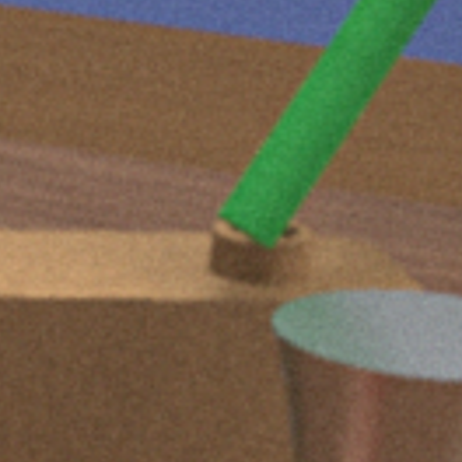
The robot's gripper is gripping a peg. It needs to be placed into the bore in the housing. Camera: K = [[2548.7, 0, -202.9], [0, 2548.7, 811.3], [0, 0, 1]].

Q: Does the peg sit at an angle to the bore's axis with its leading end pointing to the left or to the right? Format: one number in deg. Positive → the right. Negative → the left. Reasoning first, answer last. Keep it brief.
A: Leading end at (244, 232)
30 mm back along its center line: (369, 41)
If it were straight, that would be at (271, 8)
The difference has a component of 102.9 px to the right
At about 7.54 px/mm, that's 102.9 / 7.54 = 13.6 mm
Its rear end leans asin(13.6 / 30) = 27° that way, so its leading end points to the left
So: -27
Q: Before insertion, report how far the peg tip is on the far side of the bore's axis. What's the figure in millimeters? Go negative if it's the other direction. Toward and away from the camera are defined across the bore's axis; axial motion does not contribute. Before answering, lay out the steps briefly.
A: Leading end at (244, 232), bore at (263, 228)
Gap along the axis ≈ 2.6 mm
Pushed straight in, it lands at (241, 251)
Its miss has a component of 24.0 px nearer to the camera
Scale that way ≈ 1.81 px/mm
Offset = 24.0 / 1.81 = 13.3 mm
So: -13.3
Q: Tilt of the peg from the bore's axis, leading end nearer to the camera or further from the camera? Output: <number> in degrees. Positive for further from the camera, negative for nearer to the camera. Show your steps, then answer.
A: If it were straight, the peg would be seen about 76° from end-on
It's seen about 95° from end-on
Its rear end leans 95 - 76 = 19° further from the camera, so its leading end points nearer to the camera
So: -19
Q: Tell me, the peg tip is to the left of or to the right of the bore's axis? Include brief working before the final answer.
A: Leading end at (244, 232), bore at (263, 228)
Gap along the axis ≈ 2.6 mm
Pushed straight in, it lands at (241, 251)
Its miss has a component of 19.1 px to the left
Scale that way ≈ 7.17 px/mm
Offset = 19.1 / 7.17 = 2.7 mm
So: Left
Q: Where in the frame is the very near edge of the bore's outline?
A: (262, 237)
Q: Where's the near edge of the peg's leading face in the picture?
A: (248, 232)
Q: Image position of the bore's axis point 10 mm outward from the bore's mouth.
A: (272, 158)
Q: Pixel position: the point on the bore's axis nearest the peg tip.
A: (266, 210)
